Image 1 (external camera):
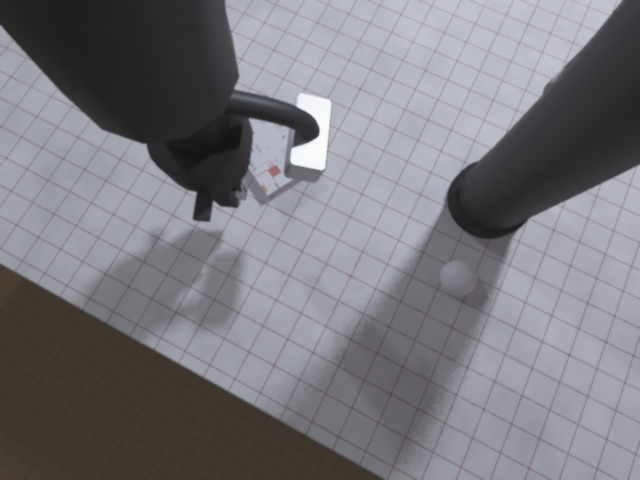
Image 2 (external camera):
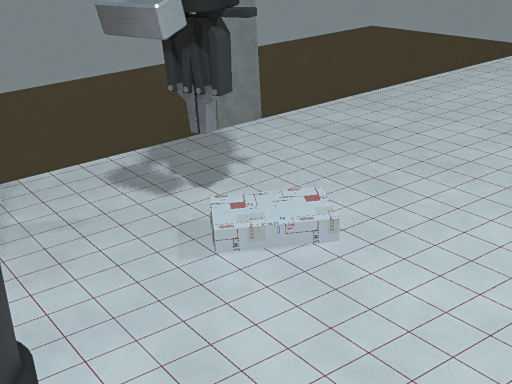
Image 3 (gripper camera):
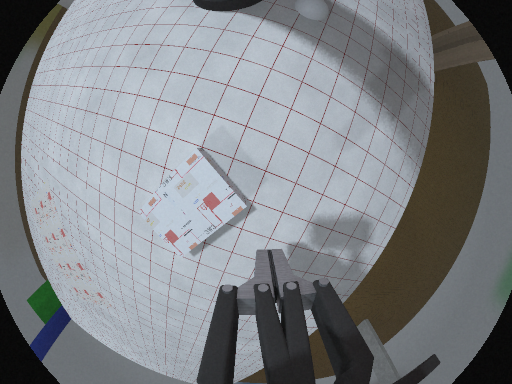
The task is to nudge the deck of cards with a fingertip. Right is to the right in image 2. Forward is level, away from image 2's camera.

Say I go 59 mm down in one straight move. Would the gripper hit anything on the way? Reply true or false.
false
